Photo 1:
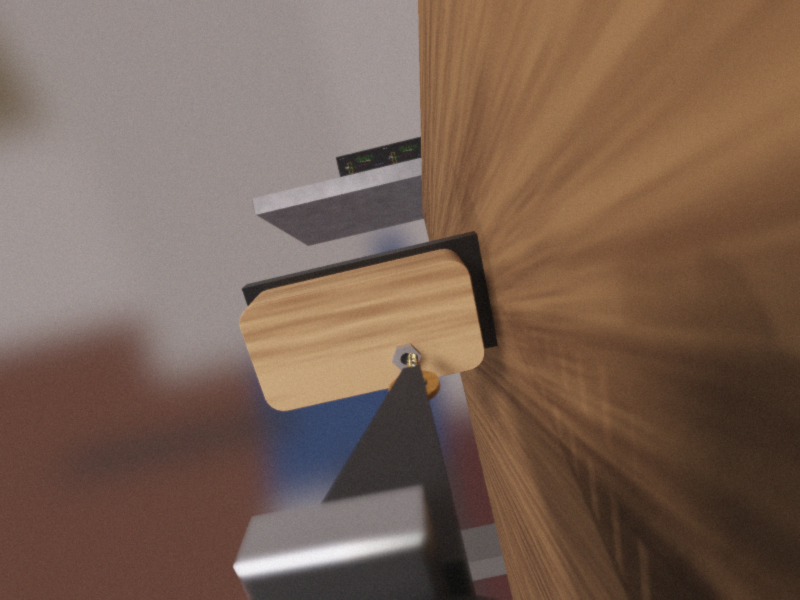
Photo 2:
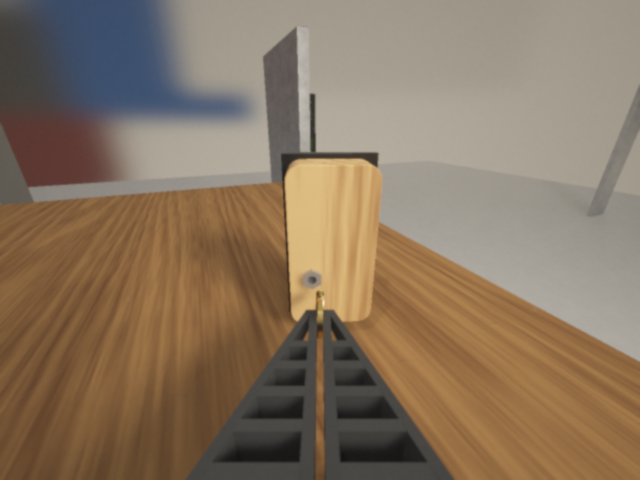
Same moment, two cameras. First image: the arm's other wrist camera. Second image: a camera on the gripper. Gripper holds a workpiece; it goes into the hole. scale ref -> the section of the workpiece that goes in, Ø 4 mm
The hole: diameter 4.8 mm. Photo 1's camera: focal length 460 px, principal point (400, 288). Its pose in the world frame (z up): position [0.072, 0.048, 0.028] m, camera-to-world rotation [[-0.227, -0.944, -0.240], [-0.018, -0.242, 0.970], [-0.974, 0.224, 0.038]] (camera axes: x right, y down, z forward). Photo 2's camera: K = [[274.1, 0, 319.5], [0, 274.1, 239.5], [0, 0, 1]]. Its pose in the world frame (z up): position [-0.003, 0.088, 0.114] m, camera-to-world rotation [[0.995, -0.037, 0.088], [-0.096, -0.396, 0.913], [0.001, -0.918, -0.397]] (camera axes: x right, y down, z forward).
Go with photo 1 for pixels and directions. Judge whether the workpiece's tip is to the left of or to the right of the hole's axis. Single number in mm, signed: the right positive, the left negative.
+2.3
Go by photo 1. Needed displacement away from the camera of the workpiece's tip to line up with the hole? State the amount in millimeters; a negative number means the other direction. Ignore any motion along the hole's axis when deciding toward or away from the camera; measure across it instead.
+4.0
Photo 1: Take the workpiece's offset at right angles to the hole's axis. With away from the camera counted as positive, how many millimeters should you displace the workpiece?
4.0 mm
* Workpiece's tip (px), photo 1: (412, 357)
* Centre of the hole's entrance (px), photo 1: (406, 358)
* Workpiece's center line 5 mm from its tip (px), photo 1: (413, 364)
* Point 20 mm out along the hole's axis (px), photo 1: (409, 384)
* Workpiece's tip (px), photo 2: (320, 293)
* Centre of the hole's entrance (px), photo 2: (312, 280)
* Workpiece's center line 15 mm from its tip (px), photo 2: (320, 311)
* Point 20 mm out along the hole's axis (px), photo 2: (313, 303)
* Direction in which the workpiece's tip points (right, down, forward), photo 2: [0.00, -0.36, 0.93]
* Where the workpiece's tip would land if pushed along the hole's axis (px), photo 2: (319, 284)
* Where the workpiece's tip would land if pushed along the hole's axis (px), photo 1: (411, 348)
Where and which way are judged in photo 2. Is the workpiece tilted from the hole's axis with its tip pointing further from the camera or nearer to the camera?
Further
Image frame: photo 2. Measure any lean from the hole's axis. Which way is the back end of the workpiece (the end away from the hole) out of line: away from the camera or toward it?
Toward it
